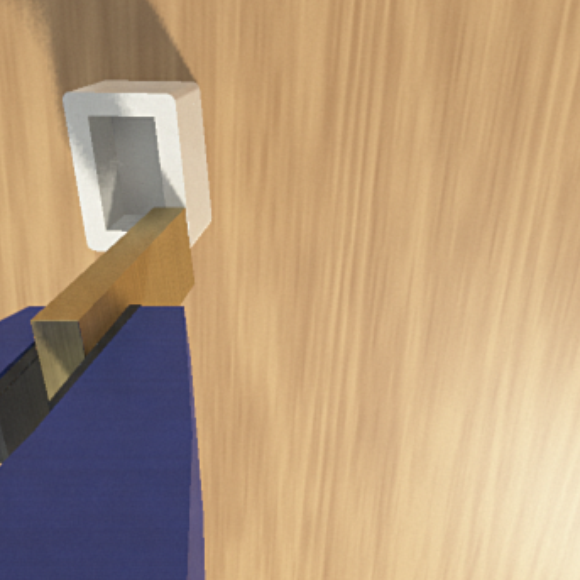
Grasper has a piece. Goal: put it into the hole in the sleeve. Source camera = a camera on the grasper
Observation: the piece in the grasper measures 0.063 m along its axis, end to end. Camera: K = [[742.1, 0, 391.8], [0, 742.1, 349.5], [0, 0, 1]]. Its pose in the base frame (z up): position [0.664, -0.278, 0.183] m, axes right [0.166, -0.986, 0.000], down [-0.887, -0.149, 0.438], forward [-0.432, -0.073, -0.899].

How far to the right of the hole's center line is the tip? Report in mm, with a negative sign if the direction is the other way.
8.0
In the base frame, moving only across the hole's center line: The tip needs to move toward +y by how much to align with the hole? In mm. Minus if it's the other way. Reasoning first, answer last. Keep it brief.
Move to the right ≈ -8.0 mm, along [0.17, -0.99, 0.00]
Move toward the bottom of the picture ≈ -16.1 mm, along [-0.99, -0.17, 0.00]
y: -8.0 × -0.99 + -16.1 × -0.17 = 10.7 mm
Answer: 10.7
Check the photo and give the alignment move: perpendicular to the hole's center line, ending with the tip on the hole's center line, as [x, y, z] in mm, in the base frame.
[14.5, 10.5, 0.0]
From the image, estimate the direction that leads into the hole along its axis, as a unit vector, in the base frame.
[0.00, 0.00, -1.00]
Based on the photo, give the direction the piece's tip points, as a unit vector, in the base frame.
[0.00, 0.00, -1.00]
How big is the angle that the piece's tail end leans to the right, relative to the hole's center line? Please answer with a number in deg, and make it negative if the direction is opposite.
0
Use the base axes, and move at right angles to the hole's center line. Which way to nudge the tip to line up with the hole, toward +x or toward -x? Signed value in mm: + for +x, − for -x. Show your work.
Move to the right ≈ -8.0 mm, along [0.17, -0.99, 0.00]
Move toward the bottom of the picture ≈ -16.1 mm, along [-0.99, -0.17, 0.00]
x: -8.0 × 0.17 + -16.1 × -0.99 = 14.6 mm
Answer: 14.6
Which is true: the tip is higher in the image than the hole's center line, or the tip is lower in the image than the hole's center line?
lower
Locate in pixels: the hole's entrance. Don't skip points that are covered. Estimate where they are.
(129, 175)
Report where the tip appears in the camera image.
(174, 246)
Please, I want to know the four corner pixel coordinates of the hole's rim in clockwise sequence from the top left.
(87, 115), (154, 116), (168, 231), (105, 231)
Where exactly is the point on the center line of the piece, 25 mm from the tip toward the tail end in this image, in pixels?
(141, 285)
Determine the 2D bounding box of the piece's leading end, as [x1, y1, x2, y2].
[153, 207, 195, 283]
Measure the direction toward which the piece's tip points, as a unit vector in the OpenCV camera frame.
[0.00, -0.44, 0.90]
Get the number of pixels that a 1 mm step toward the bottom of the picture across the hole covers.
4.6
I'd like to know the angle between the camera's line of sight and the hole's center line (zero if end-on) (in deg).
23°
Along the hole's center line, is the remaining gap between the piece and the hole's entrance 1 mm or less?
yes
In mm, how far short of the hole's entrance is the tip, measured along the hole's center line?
0.1 mm
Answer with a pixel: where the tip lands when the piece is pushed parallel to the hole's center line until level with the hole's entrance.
(175, 246)
